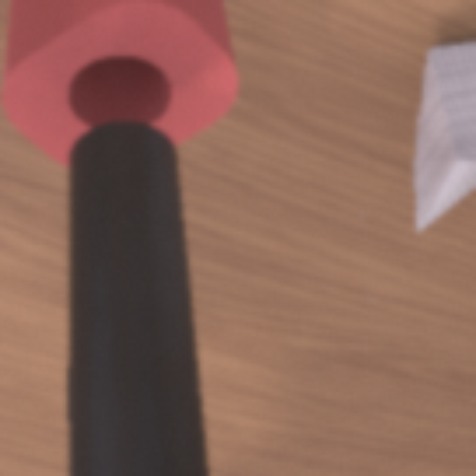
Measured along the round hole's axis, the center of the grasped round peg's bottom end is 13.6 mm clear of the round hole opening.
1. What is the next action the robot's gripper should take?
It's lined up and straight, so push it straight in.
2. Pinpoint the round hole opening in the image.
(119, 95)
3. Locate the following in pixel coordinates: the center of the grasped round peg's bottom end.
(123, 160)
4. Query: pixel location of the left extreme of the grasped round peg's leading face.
(68, 162)
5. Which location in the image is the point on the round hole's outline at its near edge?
(117, 55)
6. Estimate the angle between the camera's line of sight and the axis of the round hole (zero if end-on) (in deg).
41 deg
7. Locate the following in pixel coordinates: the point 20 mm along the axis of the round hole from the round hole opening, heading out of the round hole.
(124, 193)
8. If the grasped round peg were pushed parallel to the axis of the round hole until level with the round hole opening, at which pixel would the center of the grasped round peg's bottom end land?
(120, 95)
